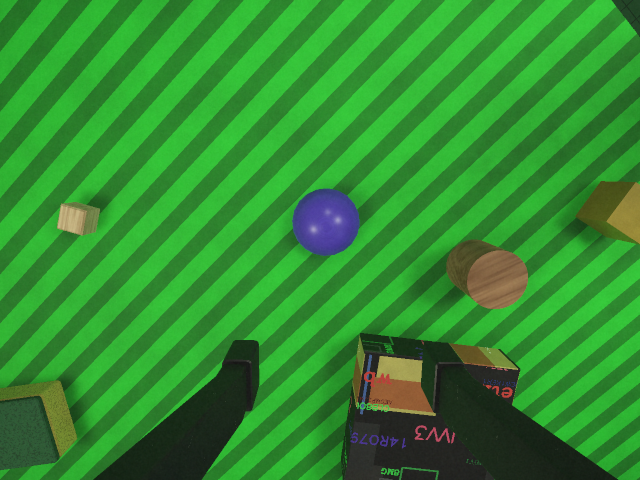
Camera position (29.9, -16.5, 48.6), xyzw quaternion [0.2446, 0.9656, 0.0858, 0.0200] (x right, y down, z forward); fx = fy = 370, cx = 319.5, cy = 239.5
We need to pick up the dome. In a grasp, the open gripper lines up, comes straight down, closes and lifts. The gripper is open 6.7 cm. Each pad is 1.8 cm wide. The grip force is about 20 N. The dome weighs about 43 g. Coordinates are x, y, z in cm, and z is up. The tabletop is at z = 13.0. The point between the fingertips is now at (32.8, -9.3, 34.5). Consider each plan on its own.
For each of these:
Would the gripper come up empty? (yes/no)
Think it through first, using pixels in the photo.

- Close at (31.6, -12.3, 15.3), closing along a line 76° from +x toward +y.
Open fingertips: (315, 188) and (334, 259)
Their height above the table: 2.3 cm
Way in: clear.
The fingers overlap it by 0.9 cm from their tips.
They meet a corner or a slope.
That's too steep for friction to hold.
Answer: yes

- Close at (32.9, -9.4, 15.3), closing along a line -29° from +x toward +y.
Open fingertips: (290, 258) and (363, 259)
Their height above the table: 2.3 cm
Way in: clear.
The fingers overlap it by 0.1 cm from their tips.
They only catch its edge, so the first finger pushes it aside.
Answer: yes
